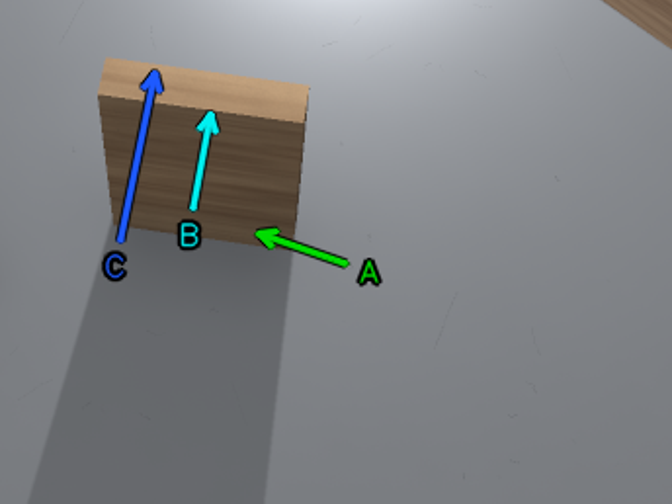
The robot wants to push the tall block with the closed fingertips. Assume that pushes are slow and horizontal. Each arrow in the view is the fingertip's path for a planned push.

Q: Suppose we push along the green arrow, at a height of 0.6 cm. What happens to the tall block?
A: It slides along with almost no turn.
